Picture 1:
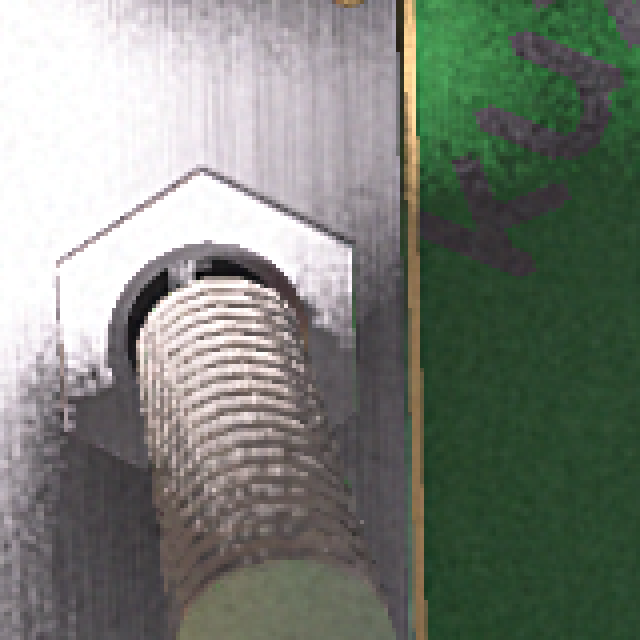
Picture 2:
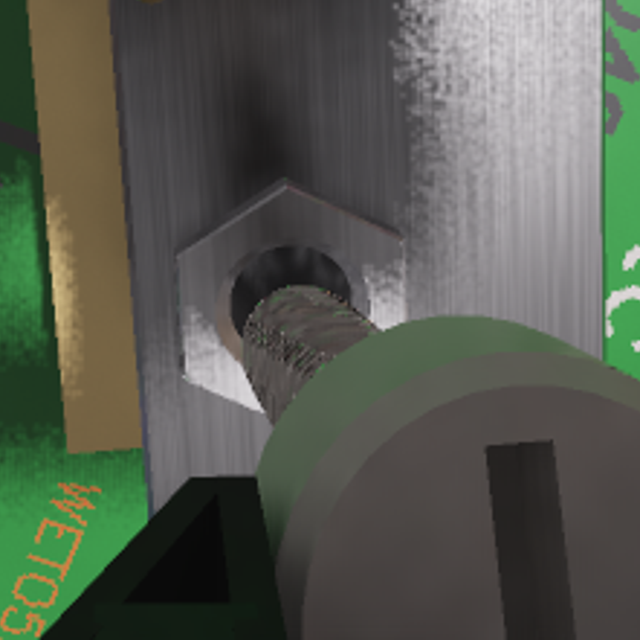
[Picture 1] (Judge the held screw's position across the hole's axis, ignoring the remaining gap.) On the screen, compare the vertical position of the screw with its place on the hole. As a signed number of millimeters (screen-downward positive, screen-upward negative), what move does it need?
+1 mm

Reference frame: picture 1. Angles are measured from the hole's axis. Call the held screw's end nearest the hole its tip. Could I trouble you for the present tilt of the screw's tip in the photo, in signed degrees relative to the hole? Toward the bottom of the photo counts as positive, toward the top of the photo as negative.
-18°

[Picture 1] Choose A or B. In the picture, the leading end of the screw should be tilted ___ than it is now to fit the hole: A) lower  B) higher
A

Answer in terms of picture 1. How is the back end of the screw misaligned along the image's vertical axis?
Tilted down
